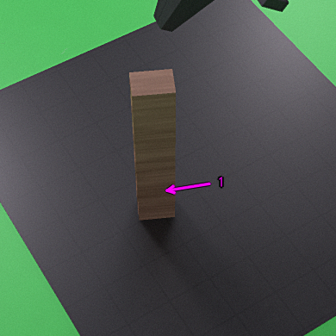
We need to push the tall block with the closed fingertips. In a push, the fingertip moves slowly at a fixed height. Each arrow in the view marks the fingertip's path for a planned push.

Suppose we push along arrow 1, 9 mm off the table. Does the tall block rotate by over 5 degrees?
Yes.
